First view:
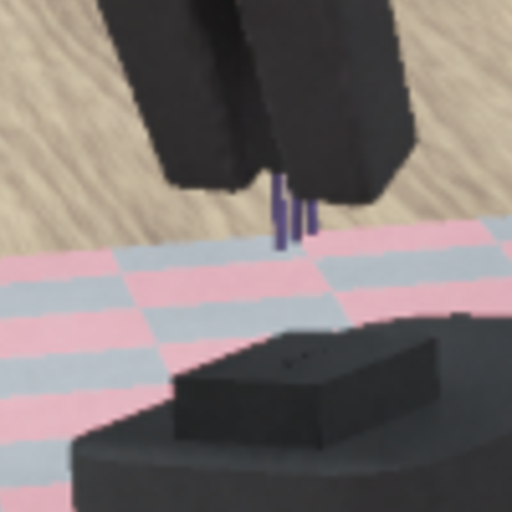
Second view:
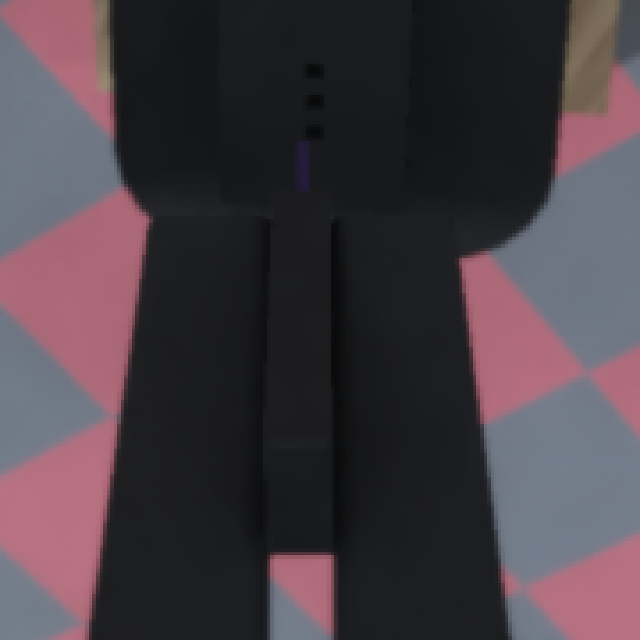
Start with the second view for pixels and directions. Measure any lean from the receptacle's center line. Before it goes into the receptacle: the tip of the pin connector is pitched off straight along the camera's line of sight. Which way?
Toward the lens
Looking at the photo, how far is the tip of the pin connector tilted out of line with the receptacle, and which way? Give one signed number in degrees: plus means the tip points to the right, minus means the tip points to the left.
-4°
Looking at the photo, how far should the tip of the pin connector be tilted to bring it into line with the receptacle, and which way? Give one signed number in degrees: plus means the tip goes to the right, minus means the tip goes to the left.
4°
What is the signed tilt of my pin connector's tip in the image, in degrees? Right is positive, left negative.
-4°
